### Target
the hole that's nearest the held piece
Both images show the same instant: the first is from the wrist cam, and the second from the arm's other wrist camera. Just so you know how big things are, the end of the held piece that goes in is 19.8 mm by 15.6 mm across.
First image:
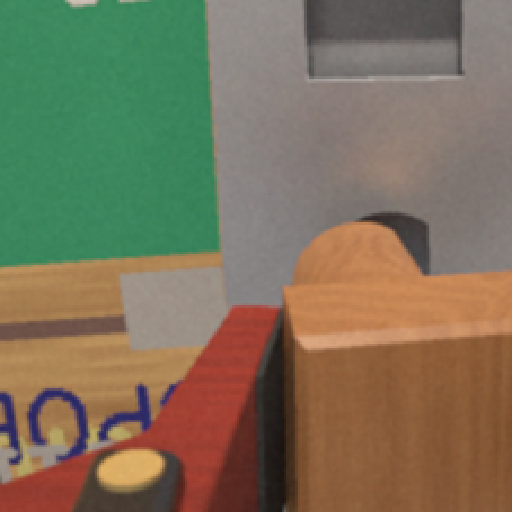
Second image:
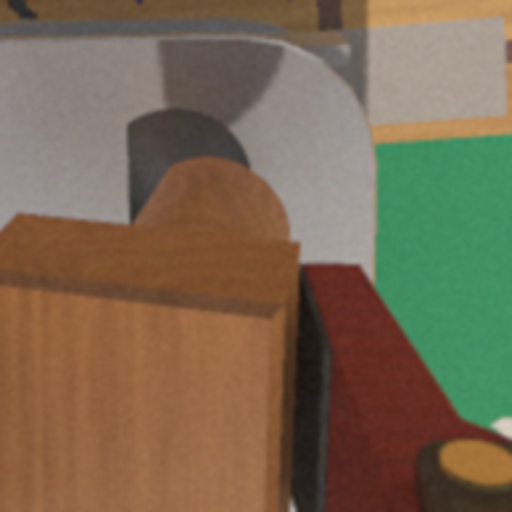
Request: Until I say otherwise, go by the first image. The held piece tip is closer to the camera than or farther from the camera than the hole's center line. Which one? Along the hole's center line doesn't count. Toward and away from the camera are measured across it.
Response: Closer
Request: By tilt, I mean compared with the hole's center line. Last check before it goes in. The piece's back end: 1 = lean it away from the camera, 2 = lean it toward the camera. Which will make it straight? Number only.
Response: 1
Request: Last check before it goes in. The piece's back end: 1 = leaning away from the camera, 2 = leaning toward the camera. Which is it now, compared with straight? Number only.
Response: 2
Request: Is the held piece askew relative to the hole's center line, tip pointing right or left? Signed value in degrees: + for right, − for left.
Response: -13
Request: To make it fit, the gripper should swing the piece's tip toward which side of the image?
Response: Right
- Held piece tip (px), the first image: [356, 285]
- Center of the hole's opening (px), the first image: [389, 275]
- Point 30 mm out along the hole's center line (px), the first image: [381, 358]
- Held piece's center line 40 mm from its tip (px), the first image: [416, 416]
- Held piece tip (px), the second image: [212, 231]
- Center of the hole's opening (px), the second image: [174, 183]
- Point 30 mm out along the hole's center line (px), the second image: [182, 273]
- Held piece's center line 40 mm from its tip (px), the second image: [139, 389]
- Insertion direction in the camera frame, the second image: [0.04, -0.17, 0.98]
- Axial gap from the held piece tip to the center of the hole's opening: 11 mm
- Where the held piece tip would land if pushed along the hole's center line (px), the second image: [207, 201]
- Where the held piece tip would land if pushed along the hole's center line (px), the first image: [361, 259]
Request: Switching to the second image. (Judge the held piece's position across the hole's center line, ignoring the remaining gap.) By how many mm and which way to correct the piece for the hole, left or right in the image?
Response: 4 mm left
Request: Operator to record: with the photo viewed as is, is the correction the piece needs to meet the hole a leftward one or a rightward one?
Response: Leftward
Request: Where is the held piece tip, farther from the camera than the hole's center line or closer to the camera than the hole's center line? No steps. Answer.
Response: Farther
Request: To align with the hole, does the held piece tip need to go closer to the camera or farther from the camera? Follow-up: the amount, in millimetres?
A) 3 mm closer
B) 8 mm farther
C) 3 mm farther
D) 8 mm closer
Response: A
